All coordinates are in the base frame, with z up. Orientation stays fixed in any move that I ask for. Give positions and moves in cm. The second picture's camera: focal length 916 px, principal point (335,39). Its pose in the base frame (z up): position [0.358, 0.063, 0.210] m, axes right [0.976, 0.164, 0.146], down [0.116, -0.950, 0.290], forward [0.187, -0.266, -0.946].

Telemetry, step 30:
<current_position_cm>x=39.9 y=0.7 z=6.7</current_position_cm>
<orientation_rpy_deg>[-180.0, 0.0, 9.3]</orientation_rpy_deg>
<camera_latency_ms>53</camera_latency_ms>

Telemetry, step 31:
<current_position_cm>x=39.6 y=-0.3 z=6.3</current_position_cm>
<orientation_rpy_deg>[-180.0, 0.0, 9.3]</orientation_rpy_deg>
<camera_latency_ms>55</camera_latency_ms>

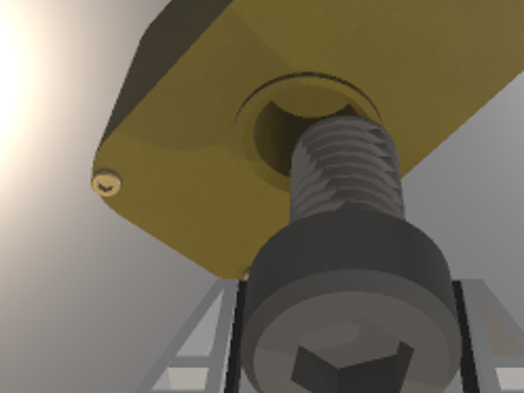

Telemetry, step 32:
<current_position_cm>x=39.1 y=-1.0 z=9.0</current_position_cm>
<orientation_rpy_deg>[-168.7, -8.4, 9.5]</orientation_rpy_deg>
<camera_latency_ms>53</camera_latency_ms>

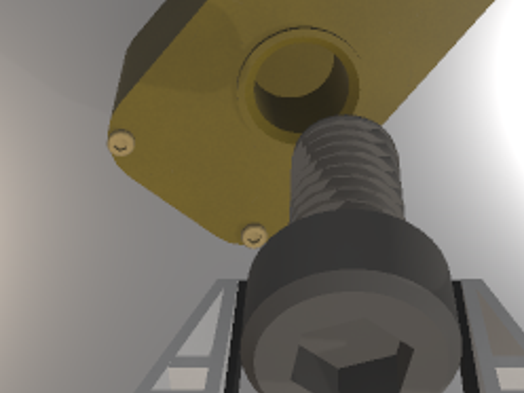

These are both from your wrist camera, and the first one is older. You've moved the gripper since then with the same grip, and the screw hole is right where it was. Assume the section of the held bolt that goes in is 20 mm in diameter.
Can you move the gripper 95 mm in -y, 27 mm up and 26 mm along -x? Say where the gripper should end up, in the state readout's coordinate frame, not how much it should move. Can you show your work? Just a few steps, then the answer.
Now at x=39.1 y=-1.0 z=9.0
Move by x=-2.6 y=-9.5 z=2.7
x: 39.1 - 2.6 = 36.5
y: -1.0 - 9.5 = -10.5
z: 9.0 + 2.7 = 11.7
=> x=36.5 y=-10.5 z=11.7

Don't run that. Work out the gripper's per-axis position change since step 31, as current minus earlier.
x=-0.5 y=-0.7 z=2.7
